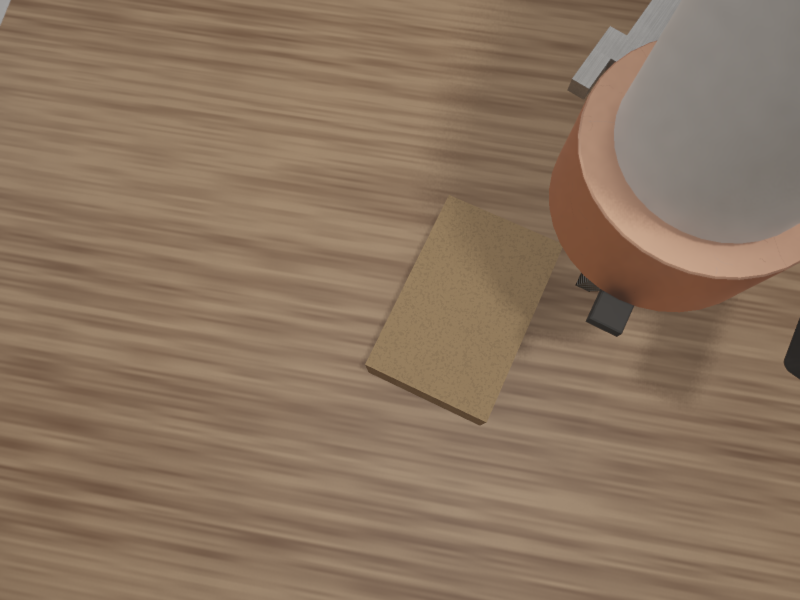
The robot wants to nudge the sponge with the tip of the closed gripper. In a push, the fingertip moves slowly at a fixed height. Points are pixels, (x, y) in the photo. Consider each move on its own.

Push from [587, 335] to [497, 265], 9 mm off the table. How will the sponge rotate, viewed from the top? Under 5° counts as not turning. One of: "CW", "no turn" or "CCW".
CCW

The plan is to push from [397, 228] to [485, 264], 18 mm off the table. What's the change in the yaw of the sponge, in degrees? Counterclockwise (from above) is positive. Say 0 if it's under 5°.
-26

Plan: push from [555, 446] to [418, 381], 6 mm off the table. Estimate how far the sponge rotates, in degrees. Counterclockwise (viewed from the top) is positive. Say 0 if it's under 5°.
-31

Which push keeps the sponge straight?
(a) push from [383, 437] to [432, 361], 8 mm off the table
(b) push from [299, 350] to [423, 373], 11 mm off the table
(a)

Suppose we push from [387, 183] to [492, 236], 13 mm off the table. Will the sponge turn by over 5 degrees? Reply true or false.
true

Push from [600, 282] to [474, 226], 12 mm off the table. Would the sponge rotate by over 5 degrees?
Yes.

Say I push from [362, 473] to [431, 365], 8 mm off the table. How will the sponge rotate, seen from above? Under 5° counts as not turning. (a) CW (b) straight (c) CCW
b

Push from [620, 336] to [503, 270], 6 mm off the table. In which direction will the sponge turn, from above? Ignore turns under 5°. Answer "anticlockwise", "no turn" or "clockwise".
anticlockwise

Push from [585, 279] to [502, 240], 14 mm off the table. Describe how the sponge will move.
It slides, and turns counterclockwise by about 25° (seen from above).
